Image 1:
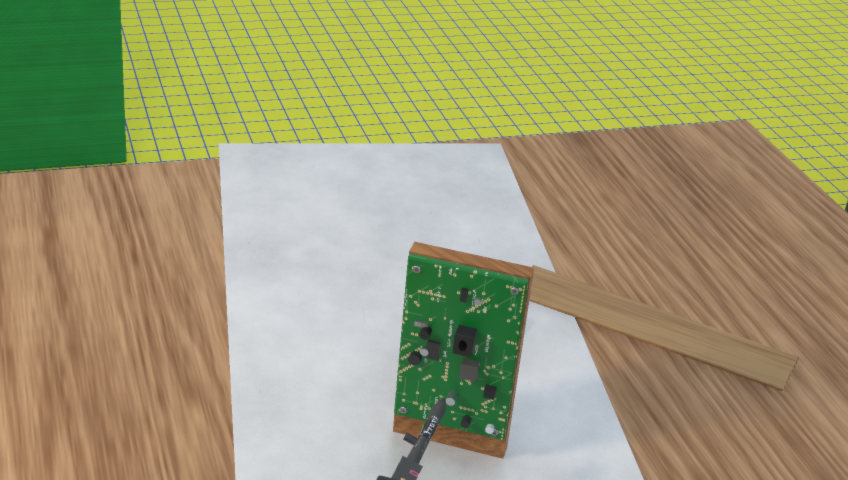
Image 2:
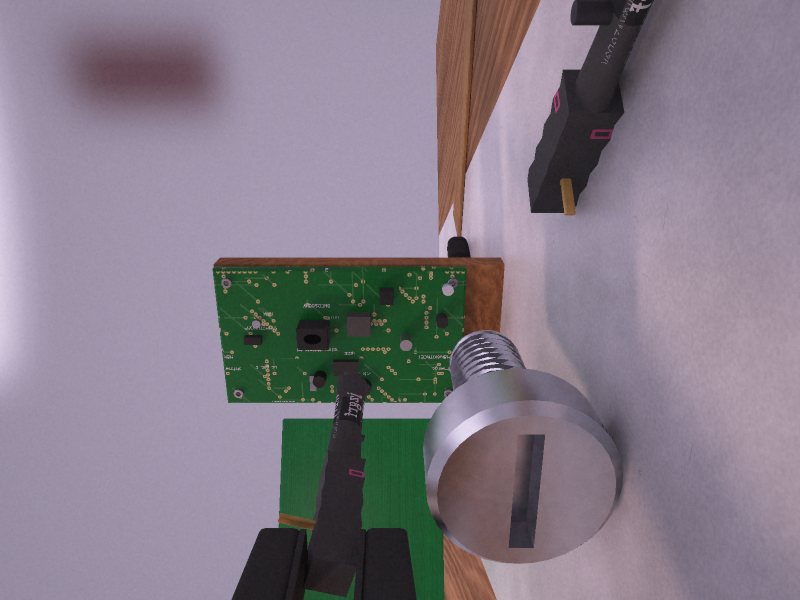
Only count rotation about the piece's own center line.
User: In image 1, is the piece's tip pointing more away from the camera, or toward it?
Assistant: away
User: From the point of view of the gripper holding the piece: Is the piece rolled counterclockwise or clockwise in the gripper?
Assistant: clockwise
